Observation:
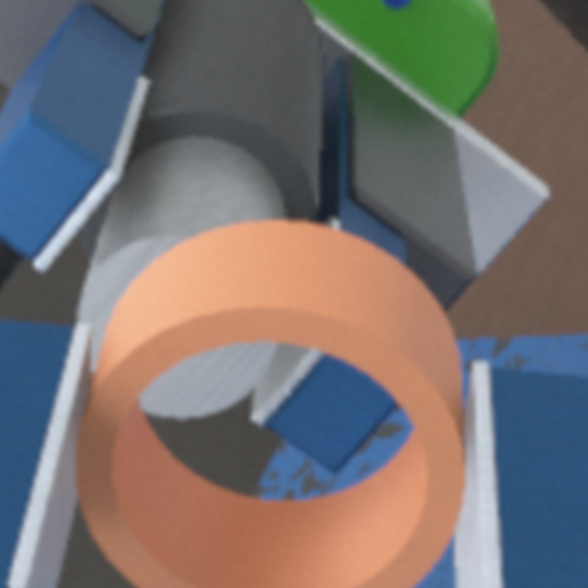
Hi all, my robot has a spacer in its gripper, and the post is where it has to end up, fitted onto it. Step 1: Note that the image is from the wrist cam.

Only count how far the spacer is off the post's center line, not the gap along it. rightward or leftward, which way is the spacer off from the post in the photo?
rightward

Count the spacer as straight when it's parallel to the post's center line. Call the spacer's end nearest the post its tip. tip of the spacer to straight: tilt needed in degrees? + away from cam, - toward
+6°

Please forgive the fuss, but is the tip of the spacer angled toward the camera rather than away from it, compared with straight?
Yes

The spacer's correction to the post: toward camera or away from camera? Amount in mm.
Away from camera, 10.5 mm.
